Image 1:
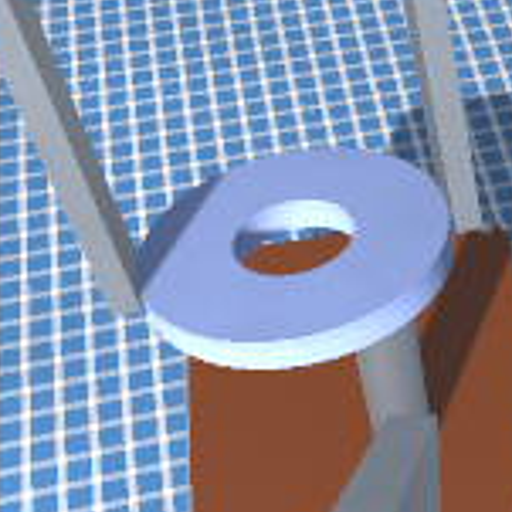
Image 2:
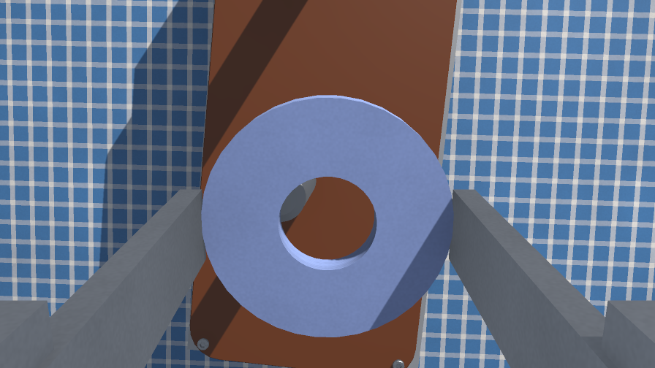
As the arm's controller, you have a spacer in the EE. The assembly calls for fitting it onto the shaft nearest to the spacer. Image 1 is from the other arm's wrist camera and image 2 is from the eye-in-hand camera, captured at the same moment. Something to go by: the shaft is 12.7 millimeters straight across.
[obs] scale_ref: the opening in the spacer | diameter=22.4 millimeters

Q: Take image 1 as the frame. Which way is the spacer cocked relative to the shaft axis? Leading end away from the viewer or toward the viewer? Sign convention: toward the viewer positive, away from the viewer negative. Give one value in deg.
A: 9
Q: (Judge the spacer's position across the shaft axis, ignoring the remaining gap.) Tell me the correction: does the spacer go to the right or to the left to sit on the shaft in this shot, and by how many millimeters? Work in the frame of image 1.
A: To the right, 12 millimeters
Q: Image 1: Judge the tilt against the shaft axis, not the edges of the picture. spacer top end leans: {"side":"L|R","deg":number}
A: {"side":"L","deg":2}
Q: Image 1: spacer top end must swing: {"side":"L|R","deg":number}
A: {"side":"R","deg":2}
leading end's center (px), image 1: x=301, y=263
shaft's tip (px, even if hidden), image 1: x=374, y=283
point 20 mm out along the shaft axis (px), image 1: x=359, y=206
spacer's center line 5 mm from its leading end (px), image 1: x=295, y=242
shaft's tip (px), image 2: x=279, y=197
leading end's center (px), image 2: x=327, y=215
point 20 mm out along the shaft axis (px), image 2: x=267, y=208
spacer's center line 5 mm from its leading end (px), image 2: x=327, y=222
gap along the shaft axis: 5 mm
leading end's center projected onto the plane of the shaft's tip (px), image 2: x=328, y=212
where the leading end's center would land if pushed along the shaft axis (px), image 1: x=306, y=283
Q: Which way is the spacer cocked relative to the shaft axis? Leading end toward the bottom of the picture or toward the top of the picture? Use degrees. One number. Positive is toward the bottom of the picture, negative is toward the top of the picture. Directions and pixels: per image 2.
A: -9
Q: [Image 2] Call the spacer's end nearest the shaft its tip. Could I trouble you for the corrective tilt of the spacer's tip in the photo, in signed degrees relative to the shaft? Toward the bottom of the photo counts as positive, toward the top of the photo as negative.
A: +9°
